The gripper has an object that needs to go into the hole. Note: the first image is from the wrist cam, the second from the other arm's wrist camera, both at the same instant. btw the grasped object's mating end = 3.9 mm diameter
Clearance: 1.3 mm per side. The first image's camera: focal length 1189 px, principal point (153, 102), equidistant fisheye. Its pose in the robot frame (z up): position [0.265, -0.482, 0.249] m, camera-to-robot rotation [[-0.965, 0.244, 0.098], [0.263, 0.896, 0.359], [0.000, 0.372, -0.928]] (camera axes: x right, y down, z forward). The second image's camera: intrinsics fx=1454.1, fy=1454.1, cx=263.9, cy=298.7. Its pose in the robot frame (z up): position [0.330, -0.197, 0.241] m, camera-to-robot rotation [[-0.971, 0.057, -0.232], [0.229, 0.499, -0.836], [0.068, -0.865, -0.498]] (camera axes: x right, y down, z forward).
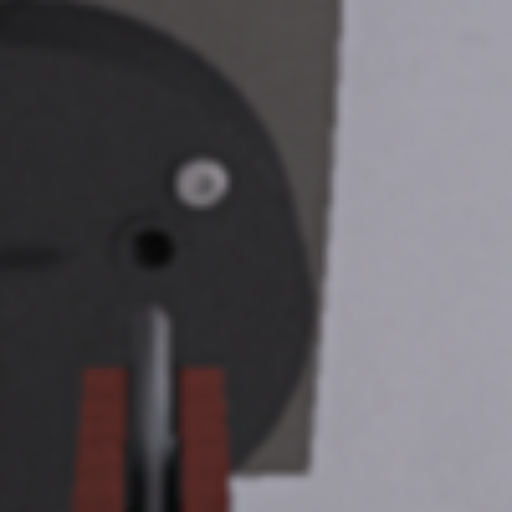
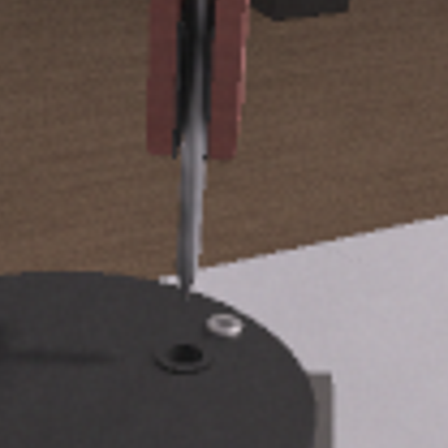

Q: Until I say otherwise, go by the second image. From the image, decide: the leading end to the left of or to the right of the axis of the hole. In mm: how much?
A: 0.3 mm left
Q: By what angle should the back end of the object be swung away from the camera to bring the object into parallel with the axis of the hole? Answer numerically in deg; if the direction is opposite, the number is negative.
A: 0
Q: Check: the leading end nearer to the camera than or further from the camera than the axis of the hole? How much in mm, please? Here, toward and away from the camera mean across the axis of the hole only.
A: 0.7 mm nearer
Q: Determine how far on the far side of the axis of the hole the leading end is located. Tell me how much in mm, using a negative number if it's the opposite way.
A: -0.7
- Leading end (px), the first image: (149, 298)
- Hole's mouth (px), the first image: (151, 249)
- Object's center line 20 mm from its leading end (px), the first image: (151, 388)
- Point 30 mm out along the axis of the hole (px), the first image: (151, 375)
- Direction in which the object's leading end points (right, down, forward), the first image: [-0.01, -0.37, 0.93]
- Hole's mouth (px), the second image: (184, 354)
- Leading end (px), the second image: (184, 298)
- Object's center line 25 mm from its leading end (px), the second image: (193, 164)
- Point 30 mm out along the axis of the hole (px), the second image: (191, 199)
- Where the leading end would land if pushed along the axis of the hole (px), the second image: (182, 356)
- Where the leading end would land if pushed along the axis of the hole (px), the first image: (149, 254)
